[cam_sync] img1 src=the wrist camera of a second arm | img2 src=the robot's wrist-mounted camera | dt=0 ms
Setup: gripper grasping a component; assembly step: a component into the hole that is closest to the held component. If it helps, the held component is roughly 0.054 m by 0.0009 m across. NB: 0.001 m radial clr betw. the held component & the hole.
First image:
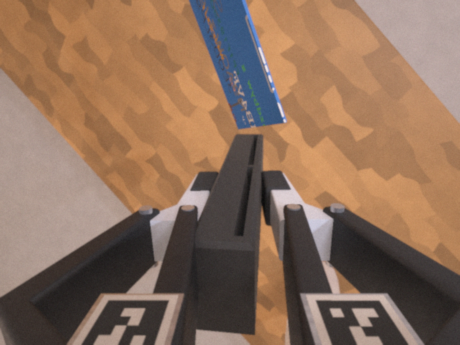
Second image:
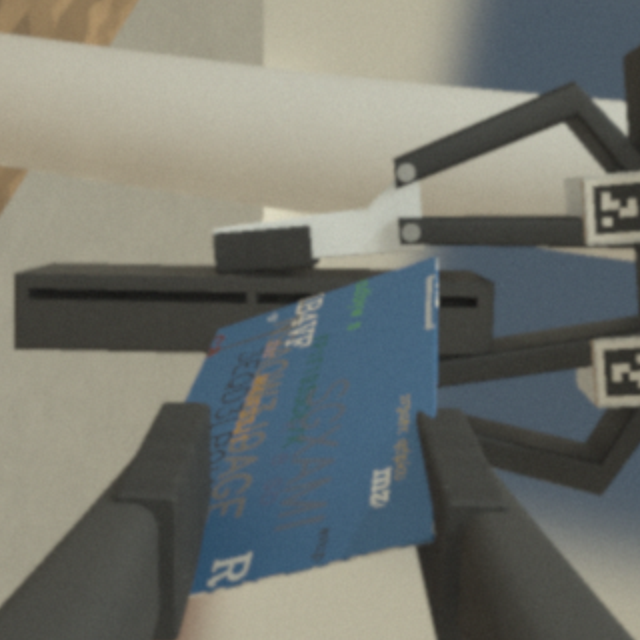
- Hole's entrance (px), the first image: (245, 193)
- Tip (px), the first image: (256, 126)
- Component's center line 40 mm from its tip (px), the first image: (218, 23)
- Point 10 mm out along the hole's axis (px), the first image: (245, 169)
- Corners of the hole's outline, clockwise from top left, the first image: (247, 166), (253, 166), (243, 236), (233, 235)
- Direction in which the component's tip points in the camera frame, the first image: [0.36, 0.91, 0.19]
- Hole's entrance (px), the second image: (366, 300)
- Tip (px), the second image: (324, 295)
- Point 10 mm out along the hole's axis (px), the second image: (369, 305)
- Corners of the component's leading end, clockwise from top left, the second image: (224, 327), (430, 257), (432, 260), (225, 330)
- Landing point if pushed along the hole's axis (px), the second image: (323, 284)
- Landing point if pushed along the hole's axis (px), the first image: (256, 181)
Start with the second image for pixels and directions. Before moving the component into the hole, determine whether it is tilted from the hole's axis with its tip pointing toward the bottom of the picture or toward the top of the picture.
Up
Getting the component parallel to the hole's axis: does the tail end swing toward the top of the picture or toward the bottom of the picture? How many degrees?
Up, 20 deg
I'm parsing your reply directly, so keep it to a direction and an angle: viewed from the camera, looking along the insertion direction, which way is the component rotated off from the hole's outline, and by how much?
counterclockwise 24°
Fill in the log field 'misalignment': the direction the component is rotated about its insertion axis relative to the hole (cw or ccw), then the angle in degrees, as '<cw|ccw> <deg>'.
ccw 24
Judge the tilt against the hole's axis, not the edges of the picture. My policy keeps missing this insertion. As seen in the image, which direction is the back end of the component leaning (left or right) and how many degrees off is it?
Left, 8 degrees
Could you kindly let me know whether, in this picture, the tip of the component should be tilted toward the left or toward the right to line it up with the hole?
The tip should be tilted toward the left.
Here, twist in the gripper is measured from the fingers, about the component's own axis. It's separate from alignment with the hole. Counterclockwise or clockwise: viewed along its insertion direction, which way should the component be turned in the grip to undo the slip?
It should be turned clockwise in the grip.
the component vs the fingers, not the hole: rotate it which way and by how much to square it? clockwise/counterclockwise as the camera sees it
clockwise, 25°
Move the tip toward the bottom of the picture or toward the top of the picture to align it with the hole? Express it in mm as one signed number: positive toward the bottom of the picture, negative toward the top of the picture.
4
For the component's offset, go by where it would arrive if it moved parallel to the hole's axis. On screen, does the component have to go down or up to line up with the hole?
Down
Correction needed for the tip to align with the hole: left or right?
Right
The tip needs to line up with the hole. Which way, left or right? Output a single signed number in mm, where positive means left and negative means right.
-11
